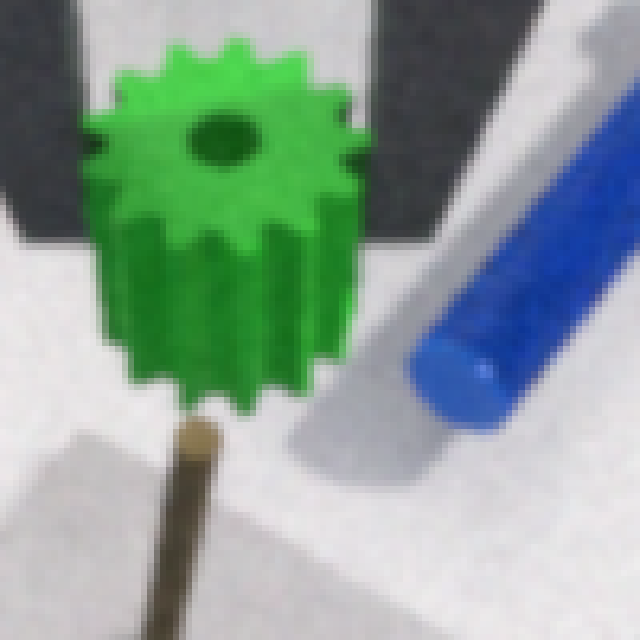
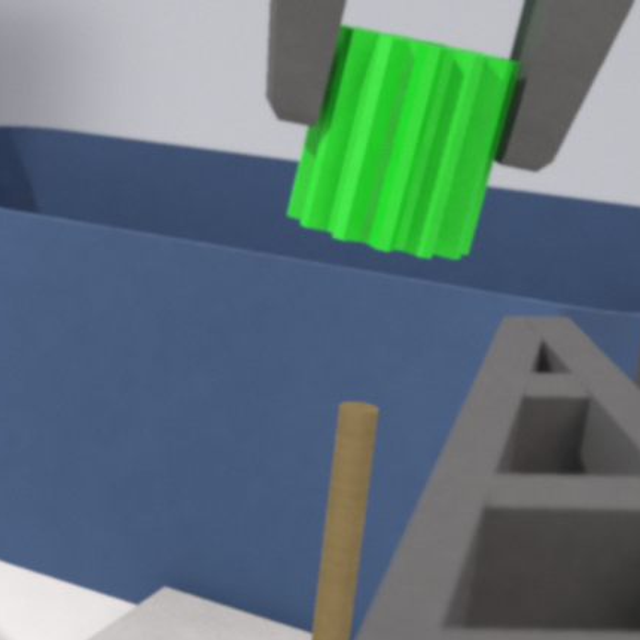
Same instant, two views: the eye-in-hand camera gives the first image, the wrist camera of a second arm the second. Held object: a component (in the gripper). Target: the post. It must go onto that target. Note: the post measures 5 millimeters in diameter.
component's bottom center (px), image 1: [228, 311]
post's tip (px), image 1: [198, 437]
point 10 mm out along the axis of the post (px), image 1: [208, 384]
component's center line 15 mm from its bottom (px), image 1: [226, 207]
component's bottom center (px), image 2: [376, 232]
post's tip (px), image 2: [359, 407]
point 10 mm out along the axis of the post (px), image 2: [368, 332]
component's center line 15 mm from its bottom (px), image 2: [407, 114]
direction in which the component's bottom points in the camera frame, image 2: [-0.19, 0.94, 0.29]
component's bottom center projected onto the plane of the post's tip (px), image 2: [355, 406]
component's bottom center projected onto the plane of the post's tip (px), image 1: [203, 438]
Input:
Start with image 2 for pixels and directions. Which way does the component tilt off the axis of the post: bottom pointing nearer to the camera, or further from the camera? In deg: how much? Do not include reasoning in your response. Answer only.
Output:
further, 0.9°
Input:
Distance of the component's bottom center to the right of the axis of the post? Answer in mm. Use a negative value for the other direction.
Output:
0
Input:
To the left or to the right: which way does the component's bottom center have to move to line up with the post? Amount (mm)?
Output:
0 mm
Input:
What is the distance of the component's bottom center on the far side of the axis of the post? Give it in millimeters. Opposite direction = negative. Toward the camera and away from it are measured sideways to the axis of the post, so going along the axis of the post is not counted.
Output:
0
